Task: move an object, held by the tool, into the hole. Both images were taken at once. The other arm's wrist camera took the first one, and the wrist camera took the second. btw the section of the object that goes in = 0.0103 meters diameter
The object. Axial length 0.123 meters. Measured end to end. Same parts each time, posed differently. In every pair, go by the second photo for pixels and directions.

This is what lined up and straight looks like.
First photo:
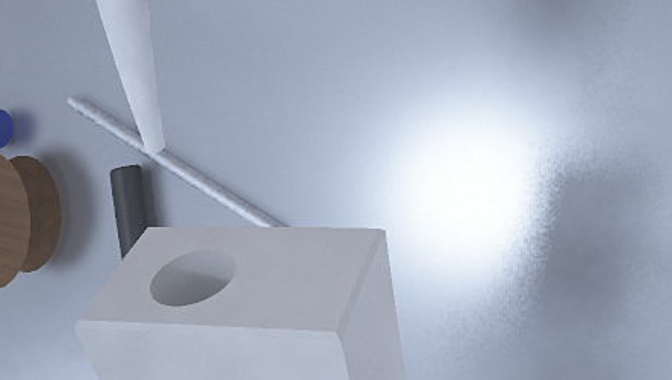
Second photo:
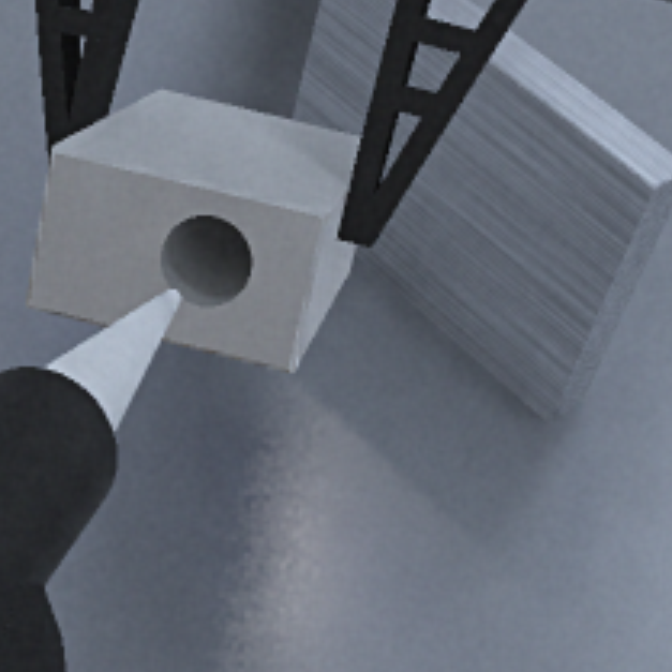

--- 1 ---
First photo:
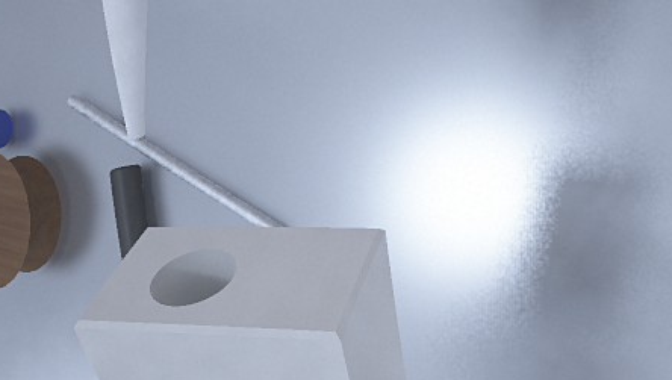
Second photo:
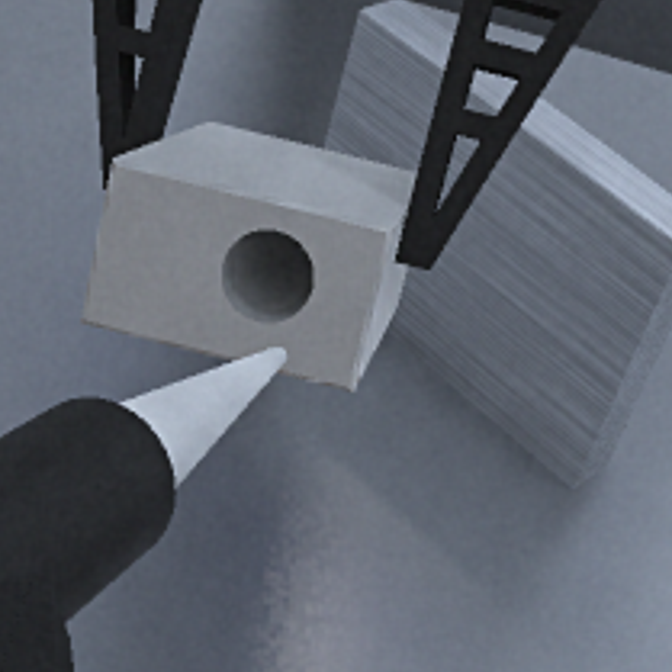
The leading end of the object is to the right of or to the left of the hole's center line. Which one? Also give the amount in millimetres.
Right, 4 mm

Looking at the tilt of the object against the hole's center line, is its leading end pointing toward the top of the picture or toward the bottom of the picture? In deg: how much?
Down, 1°

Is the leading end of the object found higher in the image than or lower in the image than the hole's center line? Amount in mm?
Lower, 6 mm

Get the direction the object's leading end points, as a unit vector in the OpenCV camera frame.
[0.09, -0.31, 0.95]

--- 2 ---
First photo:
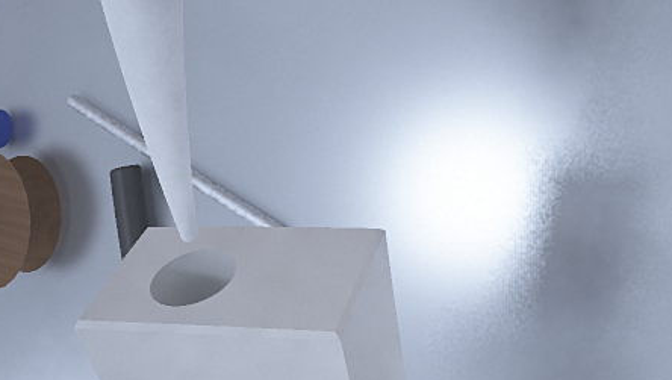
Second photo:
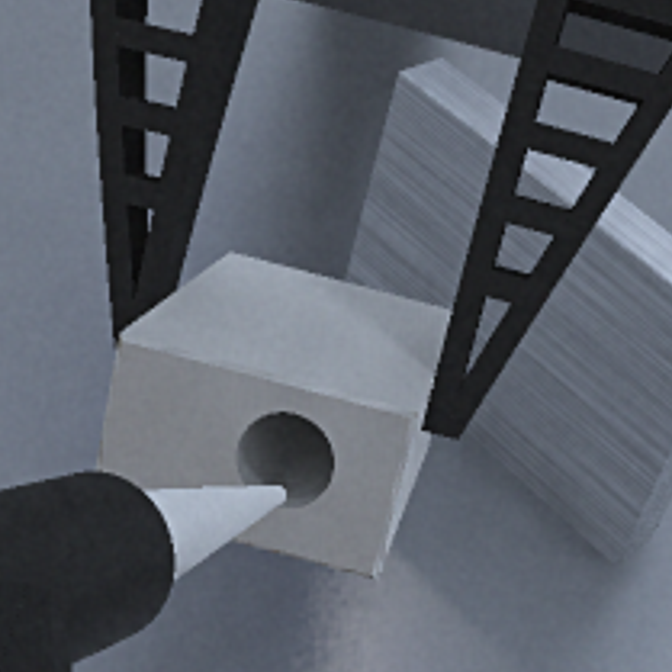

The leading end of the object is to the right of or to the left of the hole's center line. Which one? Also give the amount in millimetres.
0 mm

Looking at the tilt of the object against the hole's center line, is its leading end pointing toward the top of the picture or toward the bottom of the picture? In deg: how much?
Down, 12°

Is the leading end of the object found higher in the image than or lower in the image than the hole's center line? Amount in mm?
Lower, 3 mm

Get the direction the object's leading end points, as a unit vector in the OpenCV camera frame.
[0.09, -0.12, 0.99]

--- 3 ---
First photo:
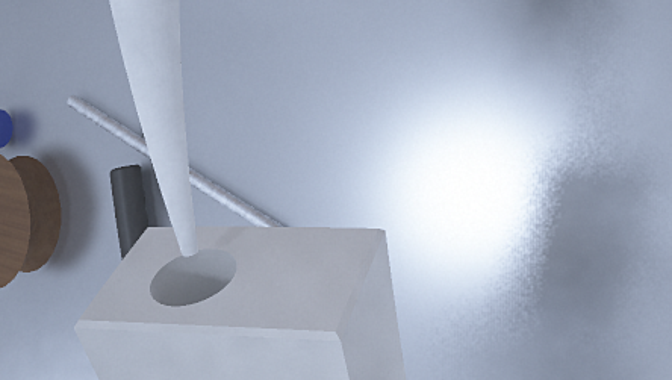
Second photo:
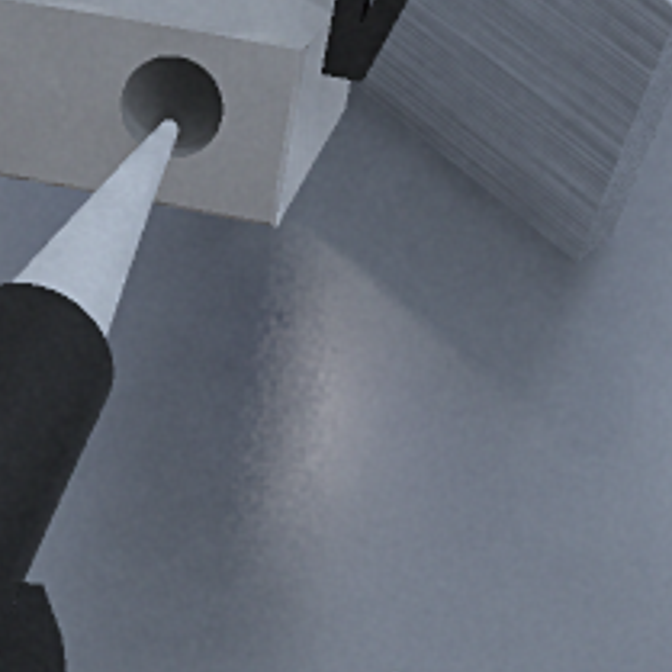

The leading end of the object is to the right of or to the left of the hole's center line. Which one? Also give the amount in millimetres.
0 mm

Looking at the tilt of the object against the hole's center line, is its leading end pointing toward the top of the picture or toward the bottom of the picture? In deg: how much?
Up, 7°

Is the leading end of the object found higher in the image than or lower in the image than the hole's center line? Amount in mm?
Lower, 2 mm

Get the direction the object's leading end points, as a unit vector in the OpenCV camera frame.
[-0.03, -0.60, 0.80]

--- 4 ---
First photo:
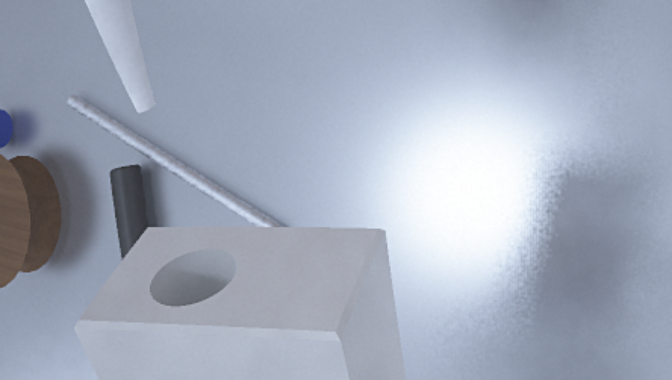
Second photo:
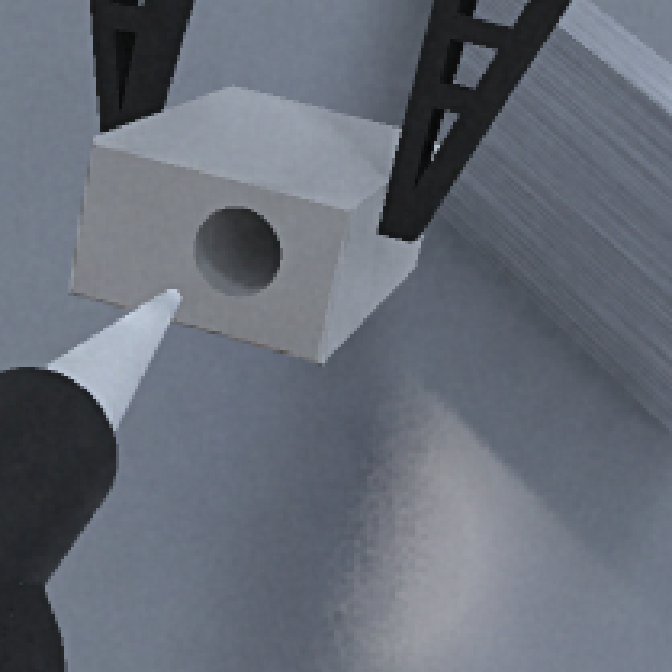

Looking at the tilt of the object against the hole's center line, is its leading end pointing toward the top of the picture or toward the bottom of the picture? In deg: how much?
Up, 1°

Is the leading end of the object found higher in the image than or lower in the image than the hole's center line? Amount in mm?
0 mm

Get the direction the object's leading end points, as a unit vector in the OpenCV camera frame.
[-0.05, -0.39, 0.92]
